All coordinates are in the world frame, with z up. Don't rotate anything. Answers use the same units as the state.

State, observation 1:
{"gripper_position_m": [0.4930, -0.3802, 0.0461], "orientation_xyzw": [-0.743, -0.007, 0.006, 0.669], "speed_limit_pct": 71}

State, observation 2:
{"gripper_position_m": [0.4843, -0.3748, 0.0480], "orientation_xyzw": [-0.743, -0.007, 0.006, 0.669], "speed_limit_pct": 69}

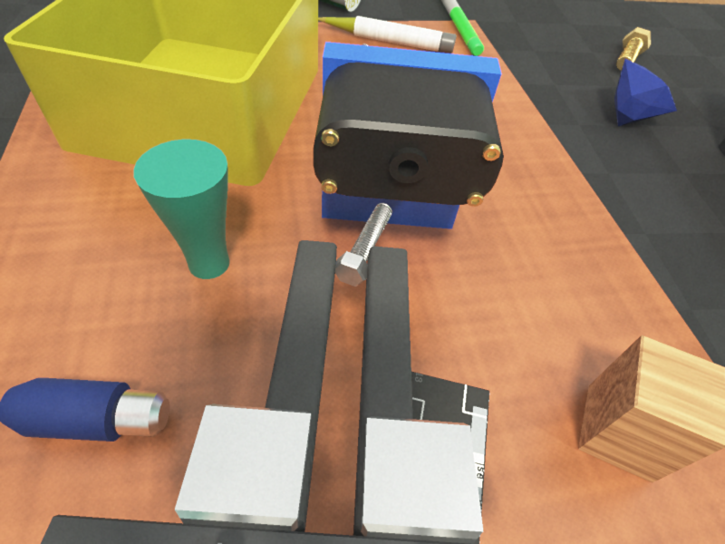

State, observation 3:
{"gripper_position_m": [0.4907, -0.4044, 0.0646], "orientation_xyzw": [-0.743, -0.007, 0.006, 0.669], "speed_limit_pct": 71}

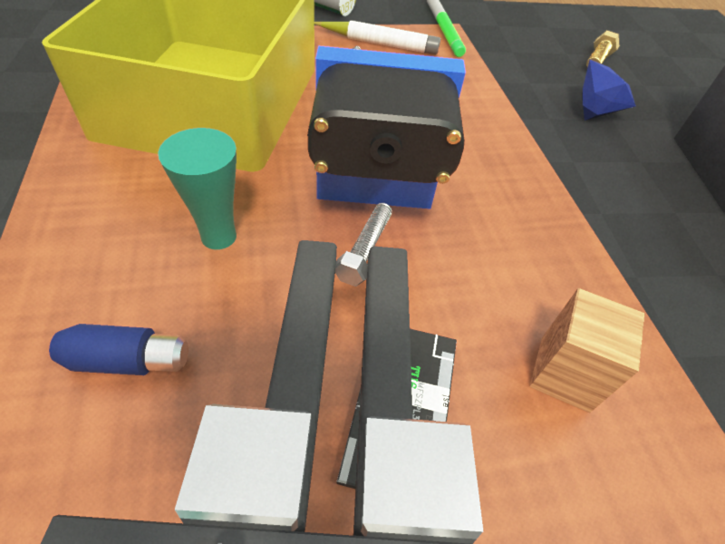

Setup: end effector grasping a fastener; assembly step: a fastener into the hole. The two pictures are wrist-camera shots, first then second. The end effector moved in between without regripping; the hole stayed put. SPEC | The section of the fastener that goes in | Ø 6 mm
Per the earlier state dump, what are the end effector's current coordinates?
[0.4907, -0.4044, 0.0646]
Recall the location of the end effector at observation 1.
[0.4930, -0.3802, 0.0461]
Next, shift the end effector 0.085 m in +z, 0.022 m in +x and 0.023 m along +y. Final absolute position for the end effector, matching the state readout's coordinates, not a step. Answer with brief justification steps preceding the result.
Now at [0.4907, -0.4044, 0.0646]
Move by [0.0220, 0.0230, 0.0850]
x: 0.4907 + 0.0220 = 0.5127
y: -0.4044 + 0.0230 = -0.3814
z: 0.0646 + 0.0850 = 0.1496
Answer: [0.5127, -0.3814, 0.1496]
